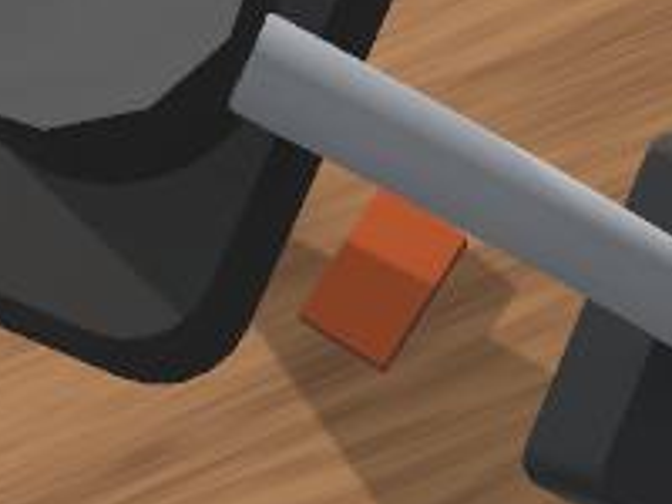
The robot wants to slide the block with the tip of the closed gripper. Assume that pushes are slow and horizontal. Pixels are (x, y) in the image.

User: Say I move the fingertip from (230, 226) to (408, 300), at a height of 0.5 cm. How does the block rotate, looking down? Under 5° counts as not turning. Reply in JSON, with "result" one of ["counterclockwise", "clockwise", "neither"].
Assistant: {"result": "counterclockwise"}
